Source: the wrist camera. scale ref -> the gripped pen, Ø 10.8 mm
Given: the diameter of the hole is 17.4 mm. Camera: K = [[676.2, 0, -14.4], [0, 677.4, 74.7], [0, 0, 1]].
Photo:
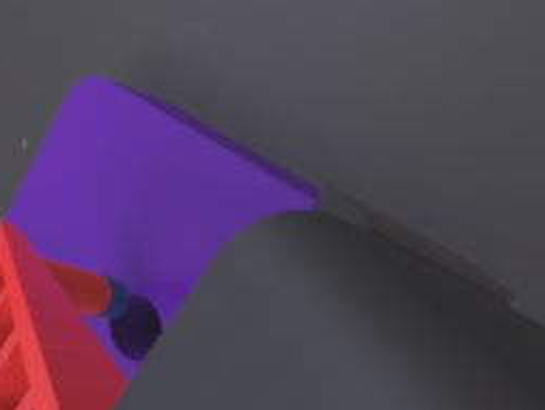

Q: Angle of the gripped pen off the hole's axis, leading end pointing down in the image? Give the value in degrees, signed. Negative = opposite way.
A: 6

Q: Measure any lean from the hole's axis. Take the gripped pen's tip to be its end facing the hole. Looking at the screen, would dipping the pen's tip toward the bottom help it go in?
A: No

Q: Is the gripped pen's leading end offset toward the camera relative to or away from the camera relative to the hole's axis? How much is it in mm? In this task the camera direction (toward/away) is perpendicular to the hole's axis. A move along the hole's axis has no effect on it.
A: Away, 0.5 mm

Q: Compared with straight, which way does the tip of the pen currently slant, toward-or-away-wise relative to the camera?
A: Away from the camera
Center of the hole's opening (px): (134, 327)
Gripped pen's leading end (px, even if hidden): (113, 298)
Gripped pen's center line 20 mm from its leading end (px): (71, 287)
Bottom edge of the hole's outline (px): (137, 361)
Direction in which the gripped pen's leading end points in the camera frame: [0.66, 0.35, 0.66]
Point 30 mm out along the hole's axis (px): (66, 328)
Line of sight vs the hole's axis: 34°
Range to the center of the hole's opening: 20.6 cm
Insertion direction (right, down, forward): [0.71, 0.23, 0.66]
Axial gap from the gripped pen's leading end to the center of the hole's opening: 8.8 mm
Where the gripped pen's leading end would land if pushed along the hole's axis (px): (131, 298)
